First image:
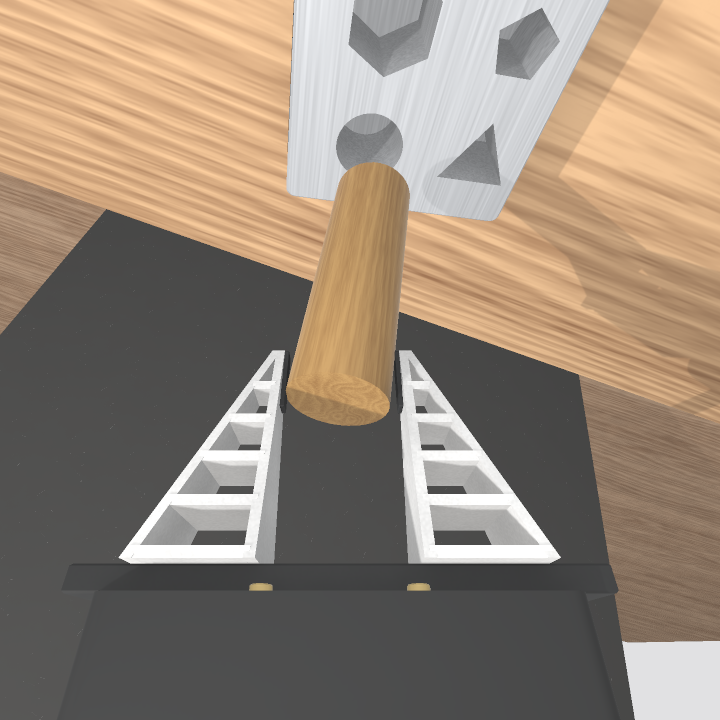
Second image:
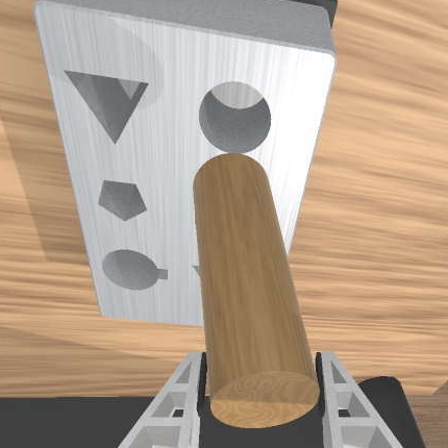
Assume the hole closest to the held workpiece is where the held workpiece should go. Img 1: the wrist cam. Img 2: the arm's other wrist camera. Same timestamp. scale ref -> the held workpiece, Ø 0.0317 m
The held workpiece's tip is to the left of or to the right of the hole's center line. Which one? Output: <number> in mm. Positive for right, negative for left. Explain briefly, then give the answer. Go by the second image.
Leading end at (231, 189), hole at (235, 120)
Gap along the axis ≈ 46.9 mm
Pushed straight in, it lands at (235, 129)
Its miss has a component of 1.2 px right
Scale that way ≈ 2.14 px/mm
Offset = 1.2 / 2.14 = 0.6 mm
Answer: 0.6
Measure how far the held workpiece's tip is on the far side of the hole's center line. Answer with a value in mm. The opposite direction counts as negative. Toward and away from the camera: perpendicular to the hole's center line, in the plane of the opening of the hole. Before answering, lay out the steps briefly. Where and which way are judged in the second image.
The second image: leading end at (231, 189), hole at (235, 120)
The first image: leading end at (373, 196), hole at (369, 147)
Let g be the gap along the axis, d the offset away from the second image's camera, and s the offset to the right in the second image
s ≈ 0.6 mm
In the second image it looks 25.5 mm out along the axis: 0.46 g + 0.89 d = 25.5
In the first image it looks 19.2 mm out along the axis: 0.49 g - 0.85 d - 0.19 s = 19.2
Solving: g = 47.0 mm, d = 4.4 mm
Answer: 4.4
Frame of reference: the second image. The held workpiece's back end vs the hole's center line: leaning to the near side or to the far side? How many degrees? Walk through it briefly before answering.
Leading end at (231, 189)
50 mm back along its center line: (245, 273)
If it were straight, that would be at (225, 274)
The difference has a component of 2.0 px to the near side
At about 2.06 px/mm, that's 2.0 / 2.06 = 1.0 mm
Its back end leans asin(1.0 / 50) = 1° that way, so its leading end points to the far side
Answer: 1° to the near side
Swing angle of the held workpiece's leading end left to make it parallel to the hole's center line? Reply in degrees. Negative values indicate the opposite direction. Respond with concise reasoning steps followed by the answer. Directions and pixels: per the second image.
Leading end at (231, 189)
50 mm back along its center line: (245, 273)
If it were straight, that would be at (225, 274)
The difference has a component of 19.7 px right
At about 2.85 px/mm, that's 19.7 / 2.85 = 6.9 mm
Its back end leans asin(6.9 / 50) = 8° that way, so its leading end points left
Answer: -8
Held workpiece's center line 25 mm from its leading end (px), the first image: (366, 234)
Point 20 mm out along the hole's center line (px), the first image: (370, 170)
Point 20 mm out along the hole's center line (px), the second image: (233, 143)
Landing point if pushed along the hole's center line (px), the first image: (369, 139)
